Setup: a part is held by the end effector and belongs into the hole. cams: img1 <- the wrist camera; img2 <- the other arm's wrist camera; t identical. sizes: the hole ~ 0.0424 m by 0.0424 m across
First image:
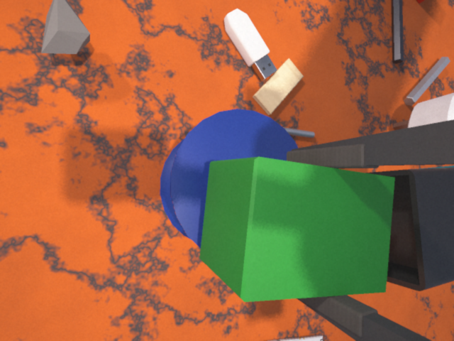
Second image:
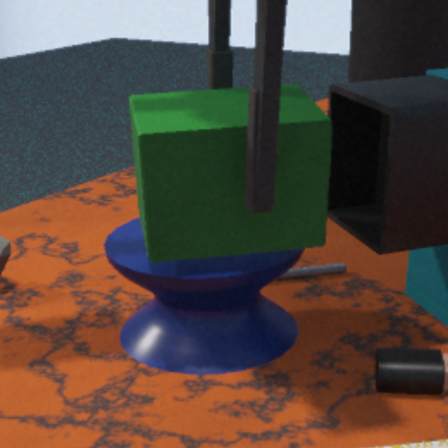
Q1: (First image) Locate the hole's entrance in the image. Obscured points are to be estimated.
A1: (367, 224)
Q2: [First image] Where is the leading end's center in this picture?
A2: (347, 224)
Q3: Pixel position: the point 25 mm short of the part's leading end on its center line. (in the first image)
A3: (299, 221)
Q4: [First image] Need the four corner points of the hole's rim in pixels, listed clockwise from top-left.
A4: (329, 180), (408, 174), (419, 285), (336, 261)
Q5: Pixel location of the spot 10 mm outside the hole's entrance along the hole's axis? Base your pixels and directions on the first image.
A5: (351, 226)
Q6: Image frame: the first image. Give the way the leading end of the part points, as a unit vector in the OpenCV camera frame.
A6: [0.92, 0.11, 0.38]
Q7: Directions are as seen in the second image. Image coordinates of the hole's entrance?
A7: (355, 168)
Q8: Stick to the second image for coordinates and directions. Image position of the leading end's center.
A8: (312, 163)
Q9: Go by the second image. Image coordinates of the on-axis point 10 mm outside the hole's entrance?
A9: (327, 171)
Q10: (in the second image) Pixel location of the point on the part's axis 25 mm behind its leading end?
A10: (238, 169)
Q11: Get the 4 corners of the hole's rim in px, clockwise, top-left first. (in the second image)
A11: (331, 90), (390, 115), (380, 249), (326, 210)
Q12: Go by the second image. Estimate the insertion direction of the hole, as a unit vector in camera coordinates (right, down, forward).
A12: [0.95, -0.18, 0.24]
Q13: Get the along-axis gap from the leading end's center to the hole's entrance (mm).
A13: 14.7
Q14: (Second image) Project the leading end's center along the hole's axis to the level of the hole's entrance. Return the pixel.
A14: (353, 158)
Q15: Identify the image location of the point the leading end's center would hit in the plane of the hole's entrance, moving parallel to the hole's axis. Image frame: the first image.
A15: (372, 221)
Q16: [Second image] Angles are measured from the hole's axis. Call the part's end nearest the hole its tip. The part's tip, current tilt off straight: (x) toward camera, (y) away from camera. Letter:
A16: x
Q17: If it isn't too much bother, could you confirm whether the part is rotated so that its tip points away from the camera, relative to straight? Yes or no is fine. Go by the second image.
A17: No
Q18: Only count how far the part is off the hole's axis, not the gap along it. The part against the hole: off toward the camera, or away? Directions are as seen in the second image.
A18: away
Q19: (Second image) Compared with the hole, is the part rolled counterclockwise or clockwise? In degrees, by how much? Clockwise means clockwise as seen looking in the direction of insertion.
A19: 5° clockwise
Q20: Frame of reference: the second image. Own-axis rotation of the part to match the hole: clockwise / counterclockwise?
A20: Counterclockwise
